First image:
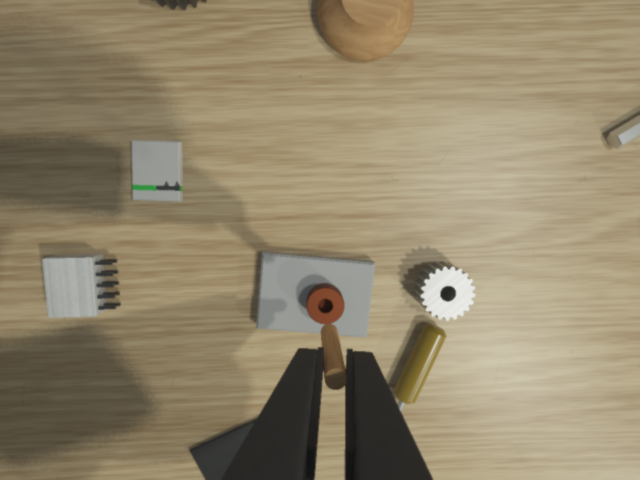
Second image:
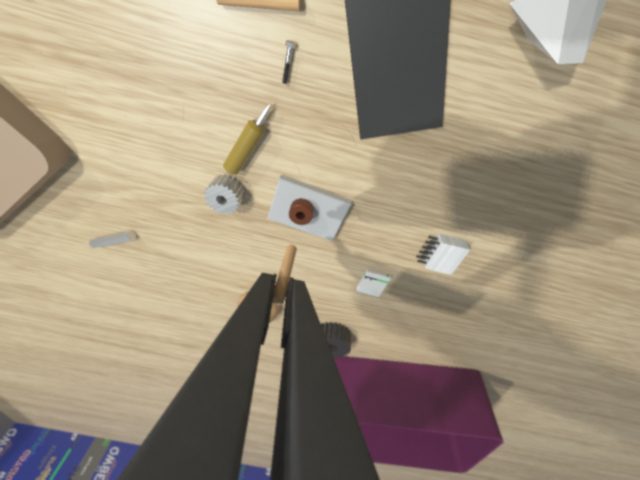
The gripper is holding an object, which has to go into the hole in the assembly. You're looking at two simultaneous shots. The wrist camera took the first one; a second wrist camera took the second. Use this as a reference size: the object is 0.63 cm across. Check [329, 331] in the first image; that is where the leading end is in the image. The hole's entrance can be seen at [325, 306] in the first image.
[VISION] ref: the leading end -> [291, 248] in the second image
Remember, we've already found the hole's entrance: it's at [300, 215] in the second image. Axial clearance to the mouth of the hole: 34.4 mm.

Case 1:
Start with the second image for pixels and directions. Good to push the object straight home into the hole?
Yes. It's lined up and straight, so slide it straight in.
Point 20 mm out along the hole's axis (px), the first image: [327, 319]
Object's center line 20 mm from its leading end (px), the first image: [332, 352]
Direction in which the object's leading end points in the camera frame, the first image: [-0.03, -0.13, 0.99]
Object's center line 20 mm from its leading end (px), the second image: [285, 272]
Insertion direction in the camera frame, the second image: [0.10, -0.63, 0.77]
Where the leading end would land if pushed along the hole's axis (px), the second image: [300, 215]
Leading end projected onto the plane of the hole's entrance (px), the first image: [325, 306]
